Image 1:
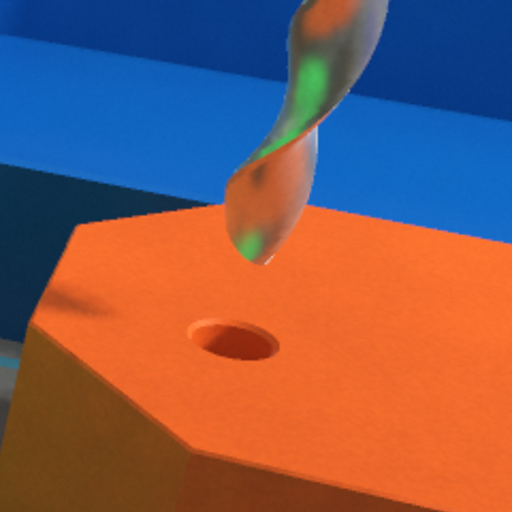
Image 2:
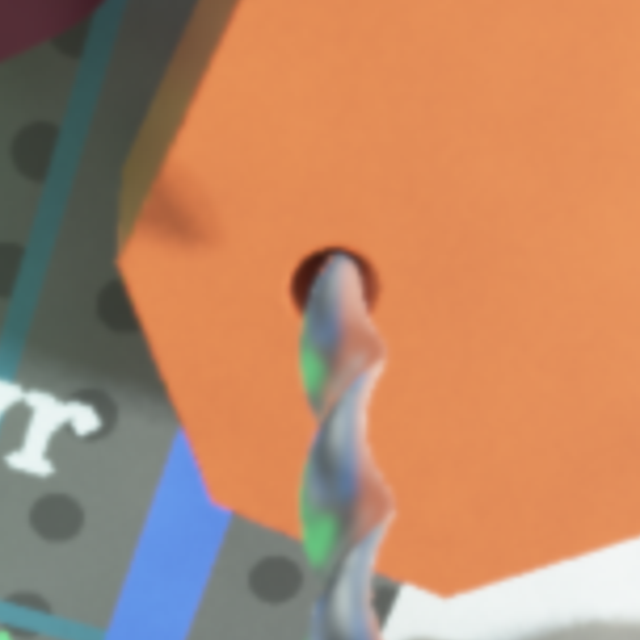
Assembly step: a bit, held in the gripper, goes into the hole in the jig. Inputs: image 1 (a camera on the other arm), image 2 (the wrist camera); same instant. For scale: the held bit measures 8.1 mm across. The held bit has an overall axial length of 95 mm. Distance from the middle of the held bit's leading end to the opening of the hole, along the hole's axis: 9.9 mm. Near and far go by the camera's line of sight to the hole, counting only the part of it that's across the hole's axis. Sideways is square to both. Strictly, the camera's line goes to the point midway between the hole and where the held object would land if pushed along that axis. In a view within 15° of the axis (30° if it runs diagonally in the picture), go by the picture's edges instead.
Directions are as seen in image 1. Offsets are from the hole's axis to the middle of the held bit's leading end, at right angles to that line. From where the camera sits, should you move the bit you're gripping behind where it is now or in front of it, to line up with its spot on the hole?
In front
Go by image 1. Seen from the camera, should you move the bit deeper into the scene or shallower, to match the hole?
Shallower
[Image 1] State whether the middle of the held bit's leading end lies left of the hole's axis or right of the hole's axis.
Left
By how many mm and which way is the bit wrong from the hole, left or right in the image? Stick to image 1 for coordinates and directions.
1 mm left
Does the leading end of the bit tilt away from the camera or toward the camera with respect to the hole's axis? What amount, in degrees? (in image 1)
Away, 18 deg
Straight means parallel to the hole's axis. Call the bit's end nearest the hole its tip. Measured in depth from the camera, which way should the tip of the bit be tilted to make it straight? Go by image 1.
Toward the camera
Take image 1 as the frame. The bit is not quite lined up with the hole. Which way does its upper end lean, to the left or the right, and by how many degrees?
To the right, 5°
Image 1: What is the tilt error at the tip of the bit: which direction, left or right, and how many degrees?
Left, 5°
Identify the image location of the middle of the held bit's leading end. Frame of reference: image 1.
[247, 238]
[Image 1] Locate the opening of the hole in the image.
[233, 338]
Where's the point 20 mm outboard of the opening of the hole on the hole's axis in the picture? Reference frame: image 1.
[284, 161]
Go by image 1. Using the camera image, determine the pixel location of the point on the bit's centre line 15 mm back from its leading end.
[294, 127]
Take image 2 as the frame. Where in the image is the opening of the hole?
[331, 290]
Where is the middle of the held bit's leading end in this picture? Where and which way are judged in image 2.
[341, 288]
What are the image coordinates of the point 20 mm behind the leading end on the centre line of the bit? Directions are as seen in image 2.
[345, 428]
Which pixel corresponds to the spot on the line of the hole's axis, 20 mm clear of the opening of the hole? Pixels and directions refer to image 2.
[347, 362]
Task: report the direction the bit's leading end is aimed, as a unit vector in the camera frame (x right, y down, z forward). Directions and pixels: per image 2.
[0.07, -0.76, 0.64]
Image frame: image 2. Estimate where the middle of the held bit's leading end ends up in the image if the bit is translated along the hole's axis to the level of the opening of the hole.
[334, 255]
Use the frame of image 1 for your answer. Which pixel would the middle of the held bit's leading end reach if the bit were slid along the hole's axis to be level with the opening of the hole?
[223, 323]
